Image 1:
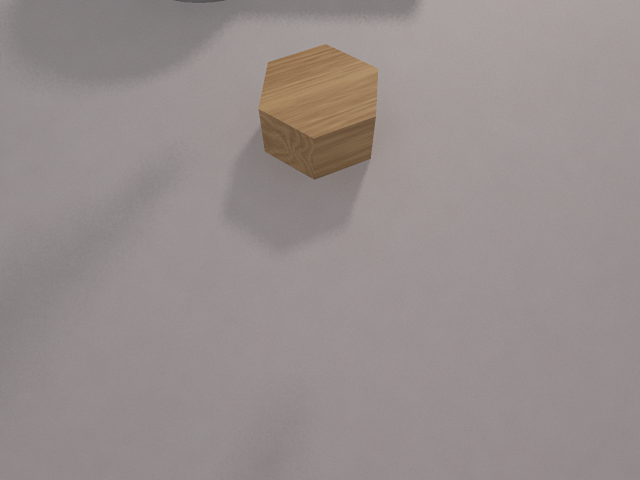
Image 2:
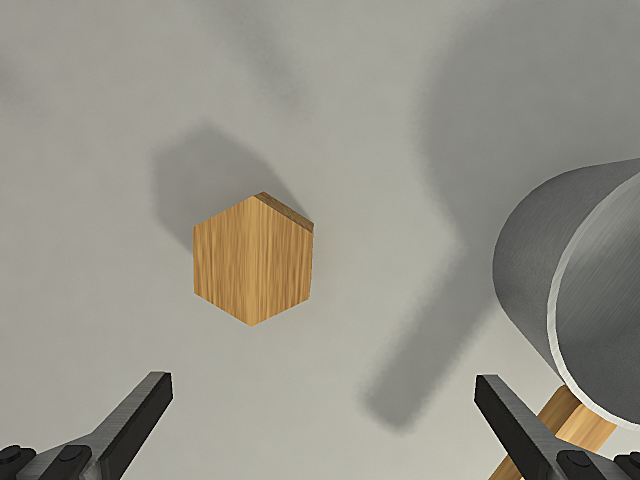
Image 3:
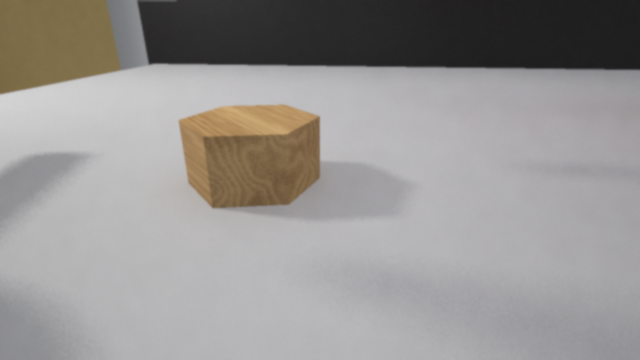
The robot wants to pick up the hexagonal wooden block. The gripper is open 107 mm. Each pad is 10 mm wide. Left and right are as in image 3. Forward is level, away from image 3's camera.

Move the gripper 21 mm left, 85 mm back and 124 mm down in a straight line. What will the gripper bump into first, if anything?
The pan
